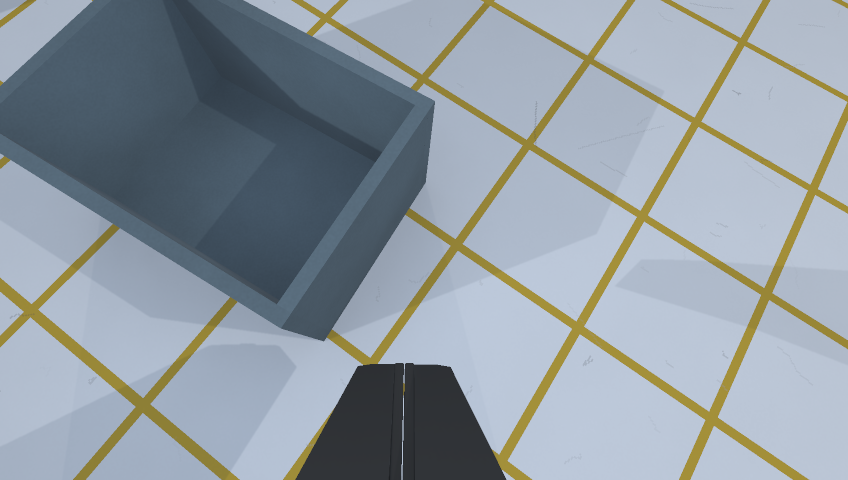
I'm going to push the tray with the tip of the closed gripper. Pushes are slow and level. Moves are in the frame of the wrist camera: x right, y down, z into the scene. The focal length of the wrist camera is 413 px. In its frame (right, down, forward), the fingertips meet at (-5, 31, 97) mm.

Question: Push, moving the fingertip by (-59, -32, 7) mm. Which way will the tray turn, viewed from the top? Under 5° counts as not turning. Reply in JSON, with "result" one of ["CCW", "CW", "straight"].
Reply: {"result": "CW"}

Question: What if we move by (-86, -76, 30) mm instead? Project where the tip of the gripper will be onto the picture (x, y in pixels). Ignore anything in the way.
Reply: (127, 94)

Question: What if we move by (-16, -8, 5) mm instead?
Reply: (338, 336)

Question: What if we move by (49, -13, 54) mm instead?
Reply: (545, 291)

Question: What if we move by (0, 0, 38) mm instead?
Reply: (409, 336)

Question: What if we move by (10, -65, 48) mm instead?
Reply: (438, 143)
